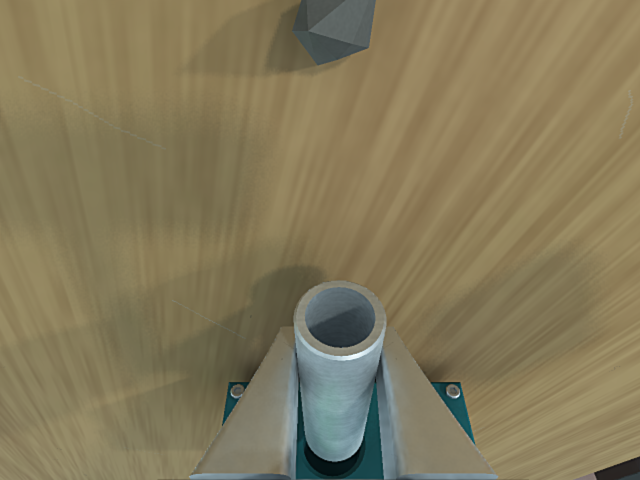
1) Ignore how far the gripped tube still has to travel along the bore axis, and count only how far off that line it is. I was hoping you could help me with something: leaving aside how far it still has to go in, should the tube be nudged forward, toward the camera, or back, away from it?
forward
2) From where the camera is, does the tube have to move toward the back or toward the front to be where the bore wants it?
front
